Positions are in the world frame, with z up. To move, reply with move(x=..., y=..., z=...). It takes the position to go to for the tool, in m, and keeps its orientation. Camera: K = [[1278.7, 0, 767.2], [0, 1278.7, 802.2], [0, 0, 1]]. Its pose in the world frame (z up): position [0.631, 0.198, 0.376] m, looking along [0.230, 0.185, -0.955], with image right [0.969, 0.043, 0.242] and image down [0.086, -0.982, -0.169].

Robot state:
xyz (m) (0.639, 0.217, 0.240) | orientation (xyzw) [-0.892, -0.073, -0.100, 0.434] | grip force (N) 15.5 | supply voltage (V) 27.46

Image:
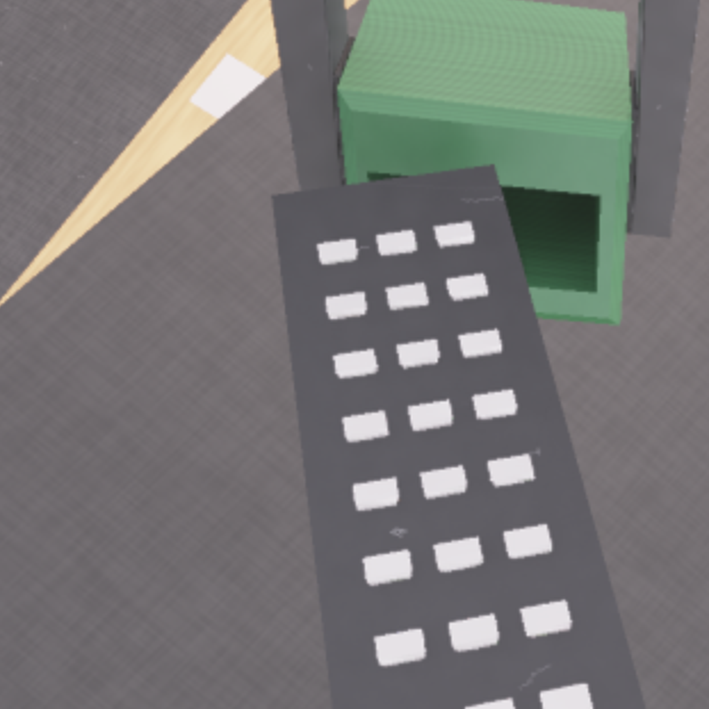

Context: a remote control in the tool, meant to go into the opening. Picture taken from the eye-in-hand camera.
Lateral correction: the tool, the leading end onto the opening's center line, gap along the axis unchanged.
move(x=0.653, y=0.213, z=0.235)
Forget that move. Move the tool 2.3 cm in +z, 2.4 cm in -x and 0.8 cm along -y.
move(x=0.615, y=0.209, z=0.263)
